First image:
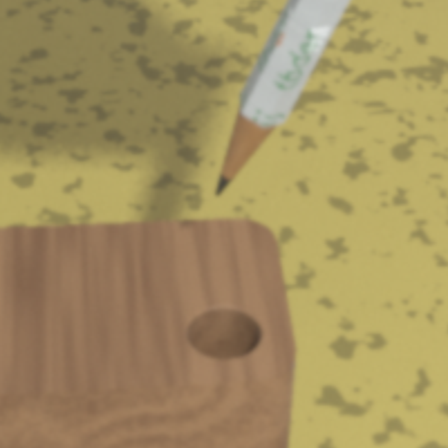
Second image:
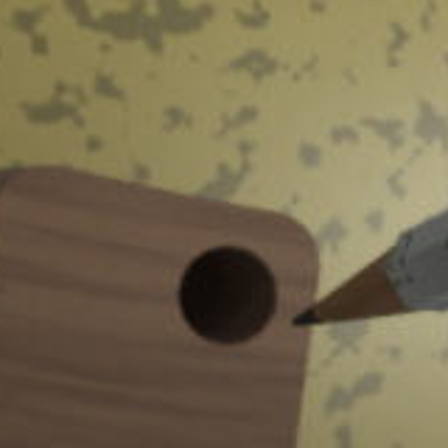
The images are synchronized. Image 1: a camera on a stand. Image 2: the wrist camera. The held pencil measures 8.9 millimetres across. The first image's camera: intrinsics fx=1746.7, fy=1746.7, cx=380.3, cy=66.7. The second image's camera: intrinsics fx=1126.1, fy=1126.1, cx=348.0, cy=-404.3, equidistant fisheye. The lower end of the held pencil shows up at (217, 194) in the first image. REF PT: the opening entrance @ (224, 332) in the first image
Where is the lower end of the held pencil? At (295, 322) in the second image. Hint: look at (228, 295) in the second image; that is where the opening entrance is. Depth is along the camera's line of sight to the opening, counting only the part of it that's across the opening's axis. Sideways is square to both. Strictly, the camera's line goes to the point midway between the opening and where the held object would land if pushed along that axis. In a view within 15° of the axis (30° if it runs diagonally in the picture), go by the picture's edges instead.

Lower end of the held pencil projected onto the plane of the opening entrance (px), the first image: (211, 317)
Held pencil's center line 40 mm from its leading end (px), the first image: (304, 27)
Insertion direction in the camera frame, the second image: [-0.47, 0.48, 0.74]

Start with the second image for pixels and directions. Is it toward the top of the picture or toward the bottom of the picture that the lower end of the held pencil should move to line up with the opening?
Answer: Up

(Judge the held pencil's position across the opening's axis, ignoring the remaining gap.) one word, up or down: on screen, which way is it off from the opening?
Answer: down
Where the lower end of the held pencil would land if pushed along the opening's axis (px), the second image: (196, 304)
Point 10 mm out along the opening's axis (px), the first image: (226, 290)

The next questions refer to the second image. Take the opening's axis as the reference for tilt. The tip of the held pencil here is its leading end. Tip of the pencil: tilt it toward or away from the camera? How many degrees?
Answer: Away, 7°

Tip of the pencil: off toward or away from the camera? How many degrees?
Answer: Toward, 7°

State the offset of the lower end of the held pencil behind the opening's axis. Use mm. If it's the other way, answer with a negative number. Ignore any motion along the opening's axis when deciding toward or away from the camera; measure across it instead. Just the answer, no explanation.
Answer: -4

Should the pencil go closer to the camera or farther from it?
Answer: Farther
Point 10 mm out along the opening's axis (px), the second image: (259, 300)
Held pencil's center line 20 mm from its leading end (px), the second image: (414, 275)

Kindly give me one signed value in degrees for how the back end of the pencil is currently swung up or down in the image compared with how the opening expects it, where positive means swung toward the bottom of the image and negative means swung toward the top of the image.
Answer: -18°

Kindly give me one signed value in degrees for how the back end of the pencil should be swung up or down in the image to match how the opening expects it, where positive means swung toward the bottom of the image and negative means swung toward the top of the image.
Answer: +18°

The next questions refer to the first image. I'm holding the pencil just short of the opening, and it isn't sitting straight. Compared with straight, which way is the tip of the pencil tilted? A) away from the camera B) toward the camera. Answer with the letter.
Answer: A

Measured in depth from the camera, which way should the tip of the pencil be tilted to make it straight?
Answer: Toward the camera
